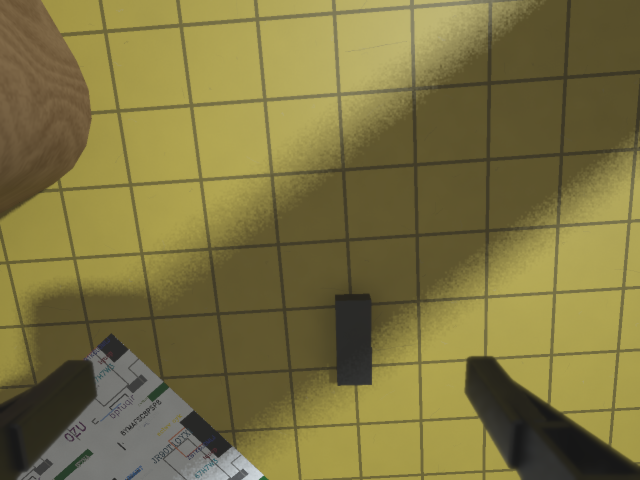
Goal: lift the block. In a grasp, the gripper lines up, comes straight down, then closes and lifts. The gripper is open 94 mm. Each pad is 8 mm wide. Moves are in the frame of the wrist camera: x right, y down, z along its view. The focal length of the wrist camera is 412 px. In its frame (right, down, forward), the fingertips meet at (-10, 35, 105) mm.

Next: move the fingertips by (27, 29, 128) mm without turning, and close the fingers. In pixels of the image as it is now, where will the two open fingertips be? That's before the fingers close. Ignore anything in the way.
(267, 353) and (433, 351)

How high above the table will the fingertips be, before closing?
18 mm

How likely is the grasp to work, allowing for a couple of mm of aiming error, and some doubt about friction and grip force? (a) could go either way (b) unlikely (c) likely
b

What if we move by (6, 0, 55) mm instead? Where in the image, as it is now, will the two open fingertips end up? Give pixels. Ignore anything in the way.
(187, 331) and (429, 328)

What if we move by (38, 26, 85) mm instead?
(278, 373) and (483, 371)

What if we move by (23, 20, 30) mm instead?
(216, 409) and (503, 406)

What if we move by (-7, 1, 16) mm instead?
(100, 363) and (420, 360)
